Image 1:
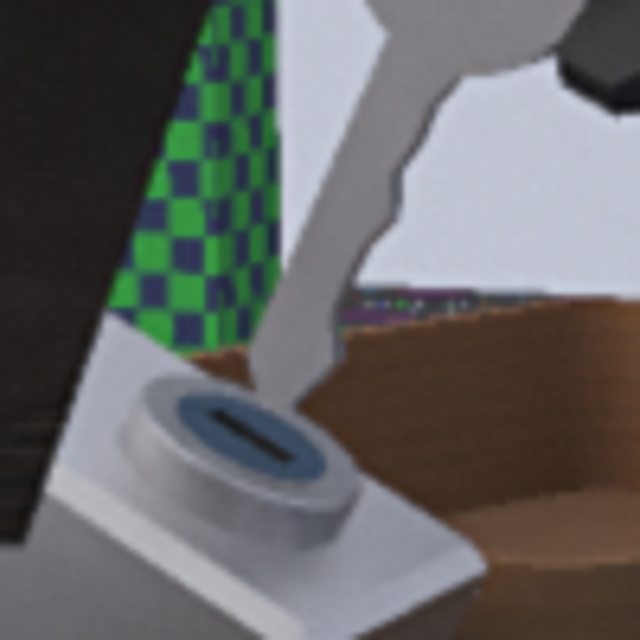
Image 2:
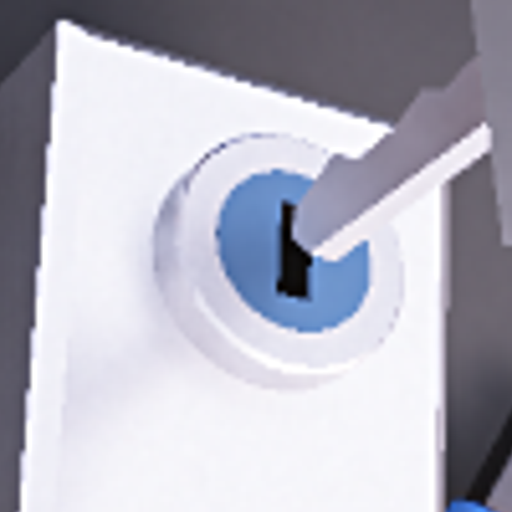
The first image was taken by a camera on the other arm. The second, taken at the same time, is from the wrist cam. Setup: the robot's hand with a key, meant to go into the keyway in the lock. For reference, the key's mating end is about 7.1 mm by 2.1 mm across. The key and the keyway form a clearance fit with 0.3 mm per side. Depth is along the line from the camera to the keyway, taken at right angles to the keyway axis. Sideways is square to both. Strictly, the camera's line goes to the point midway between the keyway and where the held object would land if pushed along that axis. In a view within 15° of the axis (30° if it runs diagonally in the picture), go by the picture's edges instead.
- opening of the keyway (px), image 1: (251, 436)
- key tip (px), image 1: (275, 406)
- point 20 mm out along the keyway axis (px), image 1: (353, 220)
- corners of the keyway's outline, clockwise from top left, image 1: (204, 414), (220, 408), (298, 458), (283, 465)
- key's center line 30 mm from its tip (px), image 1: (424, 71)
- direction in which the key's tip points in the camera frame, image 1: [-0.35, 0.87, 0.35]
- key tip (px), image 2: (305, 227)
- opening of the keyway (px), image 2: (295, 250)
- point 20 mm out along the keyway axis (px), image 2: (429, 144)
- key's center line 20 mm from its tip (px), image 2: (443, 122)
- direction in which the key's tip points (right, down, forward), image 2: [-0.55, 0.29, 0.79]
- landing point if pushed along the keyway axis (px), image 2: (286, 243)
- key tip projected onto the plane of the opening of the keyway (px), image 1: (260, 438)
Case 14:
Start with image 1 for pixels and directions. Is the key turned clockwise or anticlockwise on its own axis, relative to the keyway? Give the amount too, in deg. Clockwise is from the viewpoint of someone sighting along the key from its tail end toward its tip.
0.0 deg
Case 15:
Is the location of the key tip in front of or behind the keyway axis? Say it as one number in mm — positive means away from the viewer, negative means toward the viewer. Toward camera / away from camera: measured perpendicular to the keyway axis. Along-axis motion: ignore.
0.5
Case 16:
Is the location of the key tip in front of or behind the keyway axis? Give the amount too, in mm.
behind, 0.5 mm
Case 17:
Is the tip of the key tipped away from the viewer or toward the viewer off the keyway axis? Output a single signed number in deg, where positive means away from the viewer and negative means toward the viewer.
-0.3
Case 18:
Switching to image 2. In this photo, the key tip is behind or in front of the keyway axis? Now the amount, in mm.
in front, 0.2 mm
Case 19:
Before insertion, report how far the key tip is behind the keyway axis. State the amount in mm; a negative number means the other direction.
-0.2
